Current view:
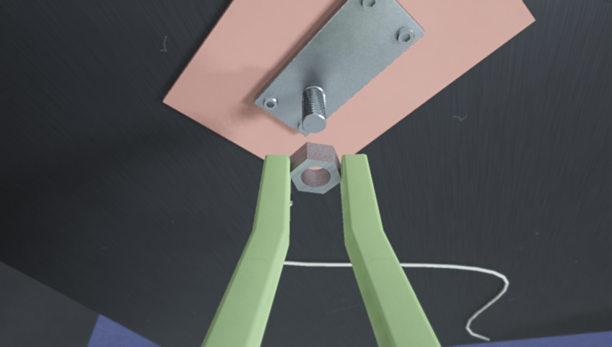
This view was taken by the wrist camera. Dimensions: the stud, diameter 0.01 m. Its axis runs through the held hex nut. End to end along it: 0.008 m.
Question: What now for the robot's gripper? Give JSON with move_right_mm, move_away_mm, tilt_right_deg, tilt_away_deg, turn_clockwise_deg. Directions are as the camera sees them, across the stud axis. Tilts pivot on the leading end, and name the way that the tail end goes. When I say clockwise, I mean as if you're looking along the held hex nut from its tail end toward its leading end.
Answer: {"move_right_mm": 0.0, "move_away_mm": 0.0, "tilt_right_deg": 0, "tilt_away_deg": 0, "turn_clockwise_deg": 0}
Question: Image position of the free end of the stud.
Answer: (314, 124)
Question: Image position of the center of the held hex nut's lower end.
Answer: (315, 159)
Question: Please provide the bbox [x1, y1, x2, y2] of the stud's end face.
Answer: [302, 114, 326, 133]
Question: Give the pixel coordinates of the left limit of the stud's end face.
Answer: (302, 124)
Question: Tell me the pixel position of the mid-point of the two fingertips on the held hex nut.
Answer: (315, 165)
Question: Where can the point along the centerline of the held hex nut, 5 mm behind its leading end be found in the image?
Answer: (315, 169)
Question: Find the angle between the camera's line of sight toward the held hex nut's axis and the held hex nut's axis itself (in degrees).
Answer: 45.0 degrees
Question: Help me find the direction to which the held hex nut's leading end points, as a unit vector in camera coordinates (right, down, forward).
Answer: [0.00, -0.73, 0.68]
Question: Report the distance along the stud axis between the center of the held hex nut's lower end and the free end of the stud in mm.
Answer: 19.3 mm
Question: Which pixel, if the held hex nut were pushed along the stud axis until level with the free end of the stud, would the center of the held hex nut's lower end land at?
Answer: (314, 124)
